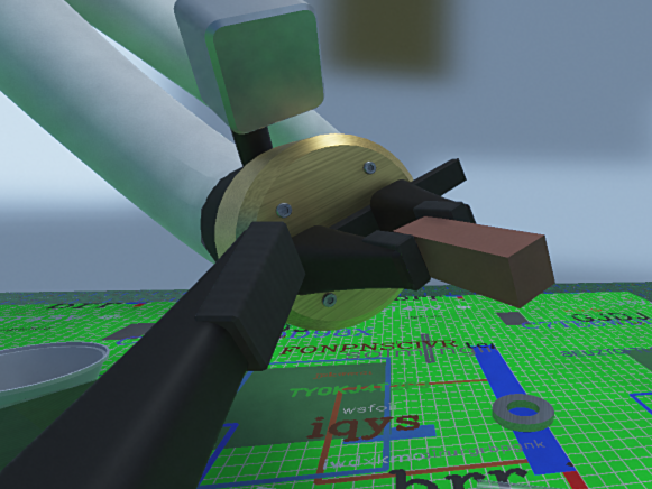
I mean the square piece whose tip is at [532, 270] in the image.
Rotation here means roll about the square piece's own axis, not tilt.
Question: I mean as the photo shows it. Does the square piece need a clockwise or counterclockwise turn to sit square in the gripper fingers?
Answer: counterclockwise
